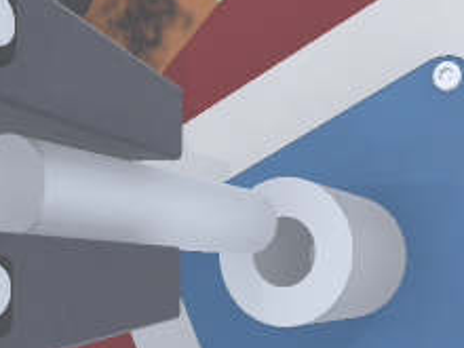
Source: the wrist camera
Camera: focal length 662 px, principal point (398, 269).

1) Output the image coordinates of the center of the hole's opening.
(283, 251)
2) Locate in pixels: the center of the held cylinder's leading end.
(248, 222)
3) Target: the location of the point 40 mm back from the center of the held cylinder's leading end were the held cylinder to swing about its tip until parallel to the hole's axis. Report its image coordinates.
(66, 195)
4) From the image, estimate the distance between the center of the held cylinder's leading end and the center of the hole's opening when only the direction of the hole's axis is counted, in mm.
0 mm
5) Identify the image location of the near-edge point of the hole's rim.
(315, 255)
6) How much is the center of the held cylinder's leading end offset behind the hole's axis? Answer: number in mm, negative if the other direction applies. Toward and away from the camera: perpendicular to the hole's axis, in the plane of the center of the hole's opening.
7
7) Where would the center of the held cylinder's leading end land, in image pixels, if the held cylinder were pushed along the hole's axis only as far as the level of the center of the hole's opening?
(249, 222)
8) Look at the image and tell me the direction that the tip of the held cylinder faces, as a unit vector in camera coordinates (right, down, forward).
[0.33, 0.01, 0.95]
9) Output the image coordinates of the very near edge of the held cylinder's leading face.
(276, 225)
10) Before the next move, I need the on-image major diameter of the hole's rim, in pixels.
71 px
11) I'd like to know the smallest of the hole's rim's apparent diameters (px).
62 px
